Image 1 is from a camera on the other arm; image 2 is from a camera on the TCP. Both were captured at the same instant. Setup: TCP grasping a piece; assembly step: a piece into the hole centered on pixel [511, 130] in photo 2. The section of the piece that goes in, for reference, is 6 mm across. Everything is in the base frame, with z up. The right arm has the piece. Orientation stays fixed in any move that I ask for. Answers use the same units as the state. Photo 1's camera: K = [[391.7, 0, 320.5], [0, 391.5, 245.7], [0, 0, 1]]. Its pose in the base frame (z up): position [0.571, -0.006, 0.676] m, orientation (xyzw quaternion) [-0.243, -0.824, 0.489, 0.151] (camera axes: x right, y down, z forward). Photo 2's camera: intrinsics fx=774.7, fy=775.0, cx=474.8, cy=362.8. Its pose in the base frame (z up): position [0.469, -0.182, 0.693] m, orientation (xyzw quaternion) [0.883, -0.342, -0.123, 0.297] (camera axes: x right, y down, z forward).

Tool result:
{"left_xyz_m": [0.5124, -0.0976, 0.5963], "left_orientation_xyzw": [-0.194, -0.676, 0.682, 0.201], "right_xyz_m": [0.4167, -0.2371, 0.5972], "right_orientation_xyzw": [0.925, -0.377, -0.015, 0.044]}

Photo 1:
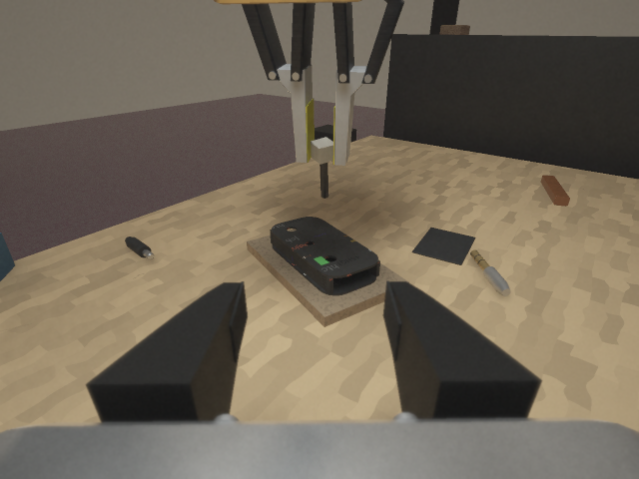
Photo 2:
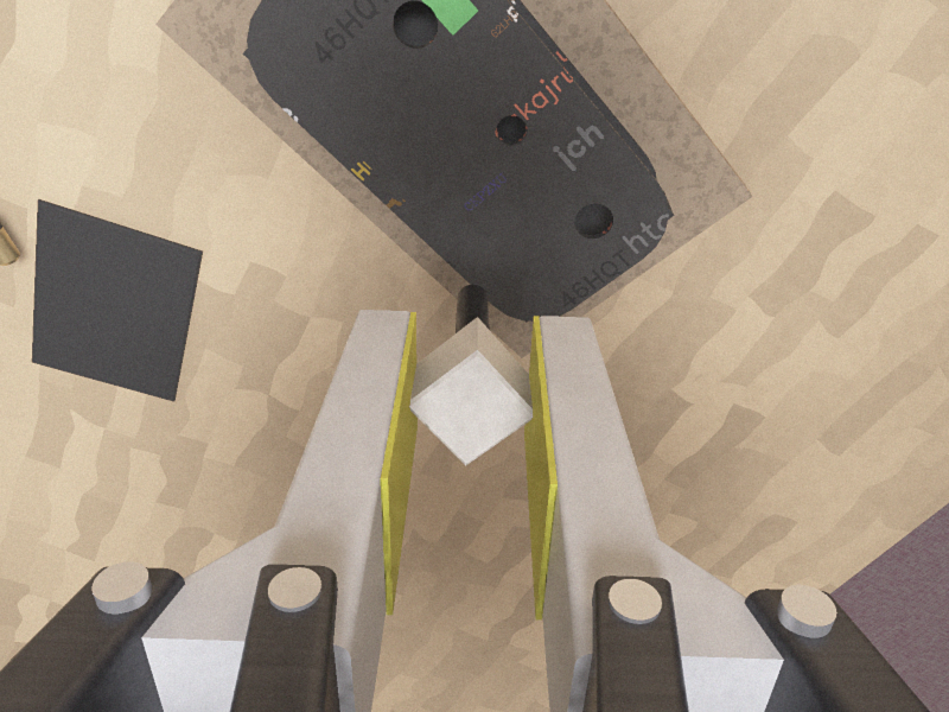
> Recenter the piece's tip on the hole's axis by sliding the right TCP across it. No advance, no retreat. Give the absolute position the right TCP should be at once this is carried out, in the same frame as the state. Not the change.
[0.4375, -0.2258, 0.5972]
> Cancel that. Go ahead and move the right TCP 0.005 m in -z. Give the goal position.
[0.4167, -0.2371, 0.5922]
